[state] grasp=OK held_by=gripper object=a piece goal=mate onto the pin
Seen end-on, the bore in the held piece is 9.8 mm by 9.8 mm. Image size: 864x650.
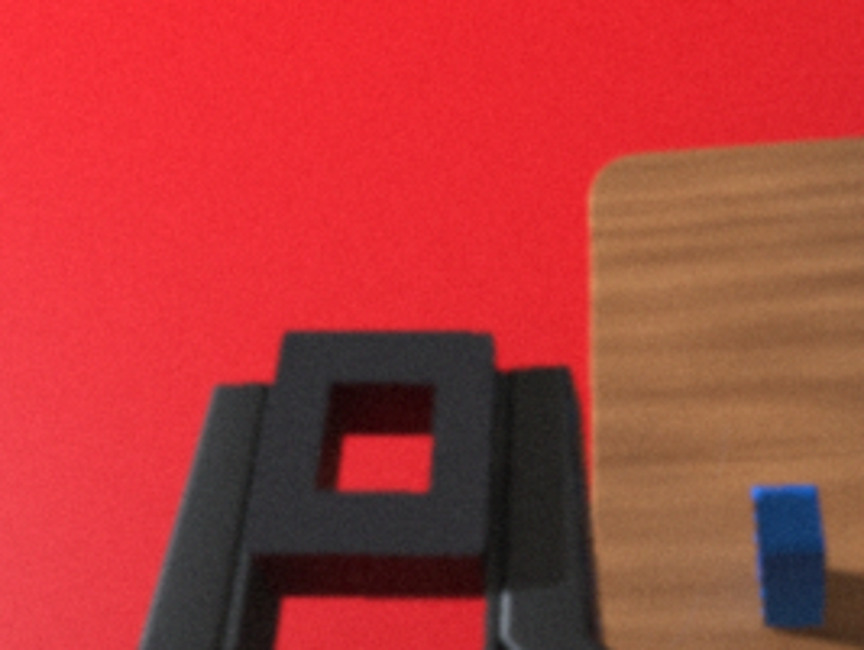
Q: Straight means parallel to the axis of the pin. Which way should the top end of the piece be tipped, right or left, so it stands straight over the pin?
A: It should be tipped left.
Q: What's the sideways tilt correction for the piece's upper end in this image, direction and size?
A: Left, 8°
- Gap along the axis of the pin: 15.7 mm
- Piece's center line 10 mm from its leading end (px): [378, 441]
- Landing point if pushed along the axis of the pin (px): [425, 545]
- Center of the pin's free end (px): [788, 516]
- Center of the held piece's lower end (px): [389, 486]
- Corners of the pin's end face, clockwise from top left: [759, 490], [811, 488], [818, 542], [764, 544]
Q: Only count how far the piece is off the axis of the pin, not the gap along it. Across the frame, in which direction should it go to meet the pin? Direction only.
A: right
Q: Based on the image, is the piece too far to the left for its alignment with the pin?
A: Yes
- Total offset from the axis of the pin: 37.8 mm
